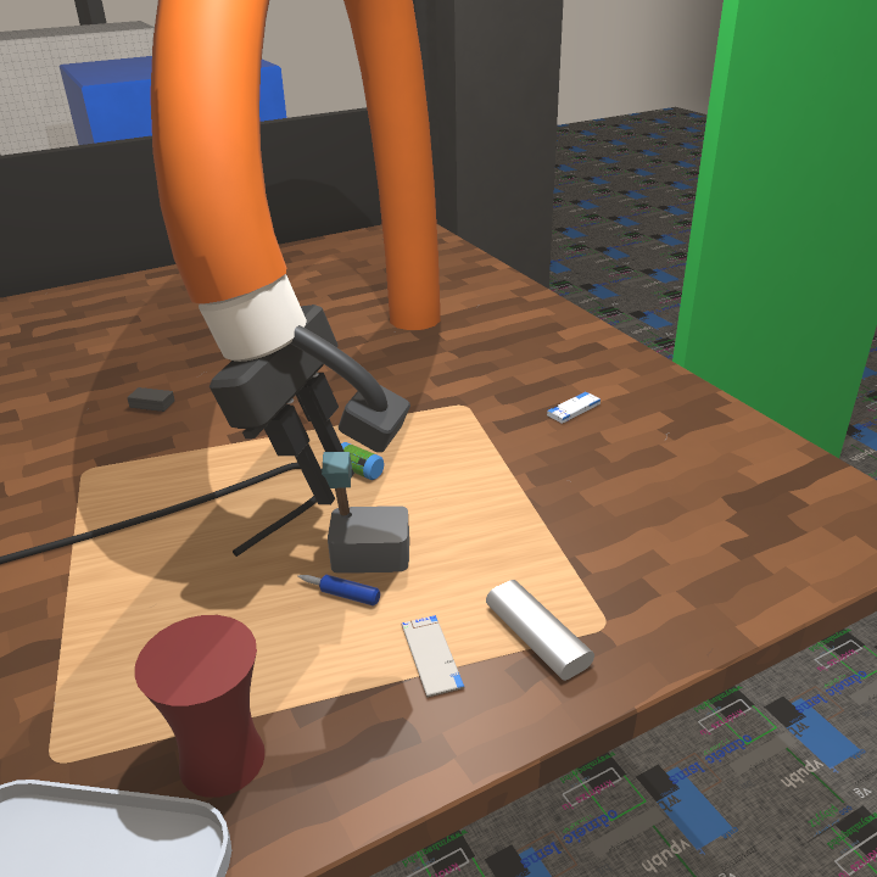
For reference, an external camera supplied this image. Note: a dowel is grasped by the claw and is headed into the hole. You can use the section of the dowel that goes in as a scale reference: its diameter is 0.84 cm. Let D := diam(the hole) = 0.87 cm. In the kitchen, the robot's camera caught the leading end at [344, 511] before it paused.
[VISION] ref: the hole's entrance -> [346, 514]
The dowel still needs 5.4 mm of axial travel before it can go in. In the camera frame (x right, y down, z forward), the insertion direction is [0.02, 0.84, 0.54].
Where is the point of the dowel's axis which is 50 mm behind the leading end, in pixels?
[338, 476]

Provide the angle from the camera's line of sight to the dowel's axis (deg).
32°

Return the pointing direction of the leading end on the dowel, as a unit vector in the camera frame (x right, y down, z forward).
[0.01, 0.60, 0.80]

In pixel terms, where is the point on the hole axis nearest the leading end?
[346, 509]

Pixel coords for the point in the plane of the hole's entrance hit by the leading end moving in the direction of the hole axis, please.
[345, 516]

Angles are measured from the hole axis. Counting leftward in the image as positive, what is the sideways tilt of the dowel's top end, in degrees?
2°

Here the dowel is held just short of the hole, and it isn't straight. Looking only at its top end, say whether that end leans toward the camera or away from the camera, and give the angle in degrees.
Toward the camera, 21°

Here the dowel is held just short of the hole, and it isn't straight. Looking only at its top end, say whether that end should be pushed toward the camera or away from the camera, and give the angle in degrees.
Away from the camera, 21°

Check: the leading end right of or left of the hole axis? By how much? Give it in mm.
Left, 1.4 mm
